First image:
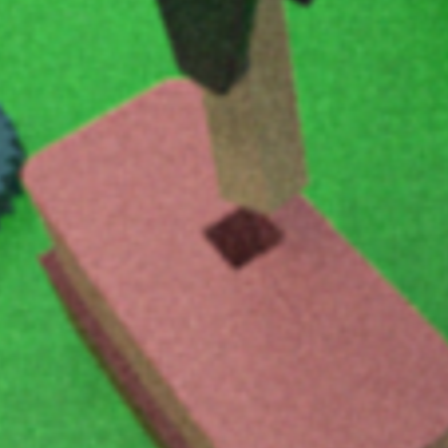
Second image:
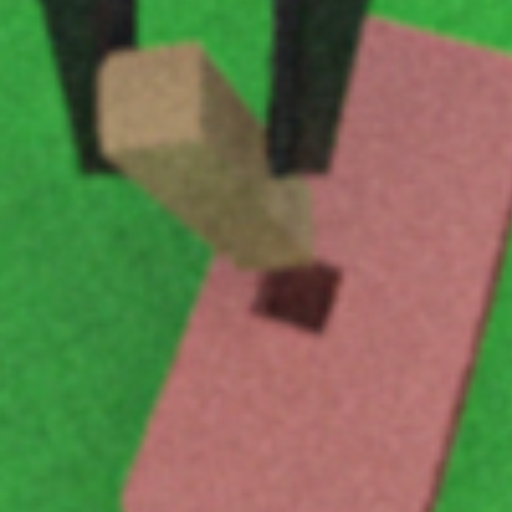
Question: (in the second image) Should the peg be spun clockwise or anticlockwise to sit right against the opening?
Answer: clockwise
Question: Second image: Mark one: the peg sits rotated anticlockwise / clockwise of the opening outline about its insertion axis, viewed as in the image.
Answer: anticlockwise
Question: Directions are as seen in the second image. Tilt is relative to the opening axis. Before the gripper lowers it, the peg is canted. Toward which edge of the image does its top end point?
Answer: Left
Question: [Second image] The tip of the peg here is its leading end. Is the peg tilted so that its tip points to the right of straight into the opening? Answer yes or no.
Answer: yes
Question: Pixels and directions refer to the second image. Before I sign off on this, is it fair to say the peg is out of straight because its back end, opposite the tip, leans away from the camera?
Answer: No
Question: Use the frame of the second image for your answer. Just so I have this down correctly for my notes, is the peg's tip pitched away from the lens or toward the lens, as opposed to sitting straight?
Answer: Away
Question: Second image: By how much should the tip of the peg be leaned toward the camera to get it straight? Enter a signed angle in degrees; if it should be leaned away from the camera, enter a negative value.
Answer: 15.2°
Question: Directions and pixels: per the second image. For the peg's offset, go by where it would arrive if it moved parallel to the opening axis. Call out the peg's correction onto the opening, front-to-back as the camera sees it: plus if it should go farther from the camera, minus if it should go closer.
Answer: -3.2 mm
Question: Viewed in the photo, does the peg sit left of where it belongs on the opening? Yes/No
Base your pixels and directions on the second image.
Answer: Yes
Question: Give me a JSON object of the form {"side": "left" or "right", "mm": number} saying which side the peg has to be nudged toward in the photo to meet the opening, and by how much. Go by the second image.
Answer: {"side": "right", "mm": 3.5}
